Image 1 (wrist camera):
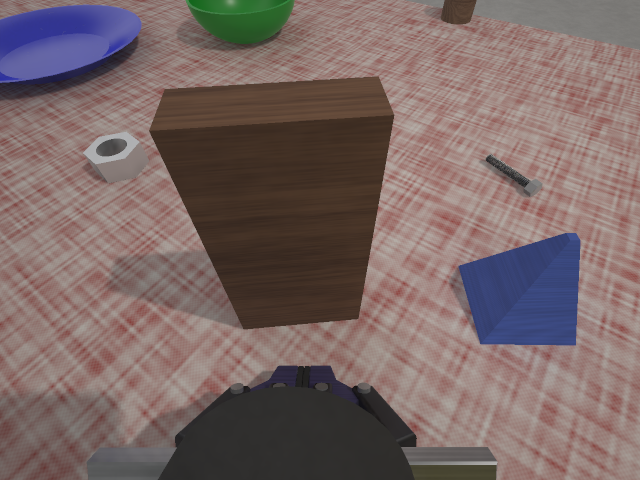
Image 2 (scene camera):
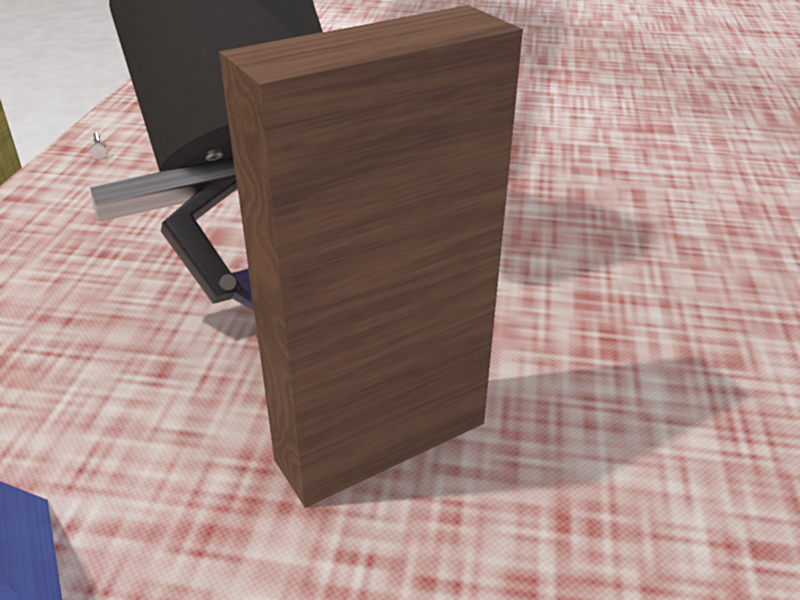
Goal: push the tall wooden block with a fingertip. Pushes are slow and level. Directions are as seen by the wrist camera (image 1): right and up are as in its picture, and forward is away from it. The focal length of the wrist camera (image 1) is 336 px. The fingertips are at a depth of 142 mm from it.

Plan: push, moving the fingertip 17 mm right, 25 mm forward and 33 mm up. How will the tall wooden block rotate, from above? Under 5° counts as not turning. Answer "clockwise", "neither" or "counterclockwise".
counterclockwise
